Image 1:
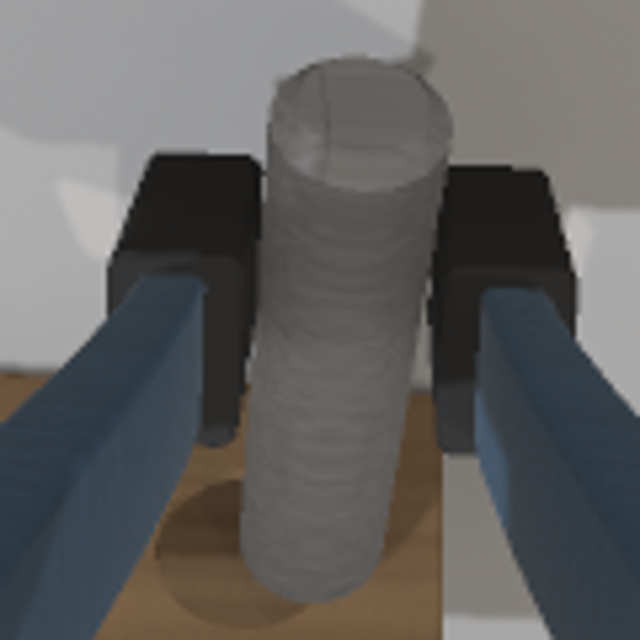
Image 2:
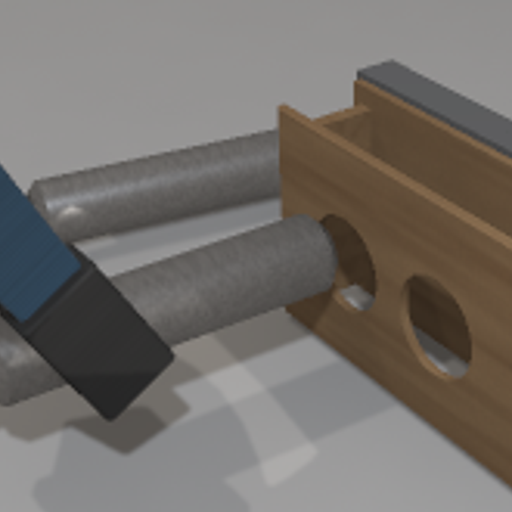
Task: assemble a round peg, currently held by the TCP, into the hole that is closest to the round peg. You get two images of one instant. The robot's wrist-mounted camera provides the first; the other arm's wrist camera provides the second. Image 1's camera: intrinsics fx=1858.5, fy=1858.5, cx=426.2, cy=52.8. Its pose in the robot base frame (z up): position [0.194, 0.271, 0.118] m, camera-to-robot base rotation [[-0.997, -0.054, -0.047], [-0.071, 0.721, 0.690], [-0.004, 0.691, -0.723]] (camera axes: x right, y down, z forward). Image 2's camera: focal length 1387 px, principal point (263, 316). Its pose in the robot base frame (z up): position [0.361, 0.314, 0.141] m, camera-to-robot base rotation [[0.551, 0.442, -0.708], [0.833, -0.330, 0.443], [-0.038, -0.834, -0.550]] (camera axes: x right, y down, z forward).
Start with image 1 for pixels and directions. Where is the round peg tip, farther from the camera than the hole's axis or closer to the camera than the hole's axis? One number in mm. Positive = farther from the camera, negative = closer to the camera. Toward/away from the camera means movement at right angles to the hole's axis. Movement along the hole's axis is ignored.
-0.4
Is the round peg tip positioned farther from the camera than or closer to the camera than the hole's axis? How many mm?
0.4 mm closer
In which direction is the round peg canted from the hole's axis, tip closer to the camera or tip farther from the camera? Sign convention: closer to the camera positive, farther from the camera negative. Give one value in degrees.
0
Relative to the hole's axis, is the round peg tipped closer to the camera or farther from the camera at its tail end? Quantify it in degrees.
0 degrees
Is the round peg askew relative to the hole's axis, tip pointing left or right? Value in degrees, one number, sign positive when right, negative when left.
-2
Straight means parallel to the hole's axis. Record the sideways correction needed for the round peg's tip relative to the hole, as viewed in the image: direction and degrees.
Right, 2°
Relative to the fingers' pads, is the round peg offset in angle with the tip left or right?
left
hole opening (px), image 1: (246, 546)
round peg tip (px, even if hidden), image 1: (310, 549)
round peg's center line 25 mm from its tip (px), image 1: (328, 397)
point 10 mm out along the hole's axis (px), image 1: (247, 489)
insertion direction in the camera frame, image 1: [-0.07, 0.72, 0.69]
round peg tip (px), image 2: (321, 249)
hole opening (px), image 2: (344, 264)
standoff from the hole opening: 0.3 mm
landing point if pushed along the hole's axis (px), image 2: (323, 248)
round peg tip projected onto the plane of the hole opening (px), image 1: (310, 550)
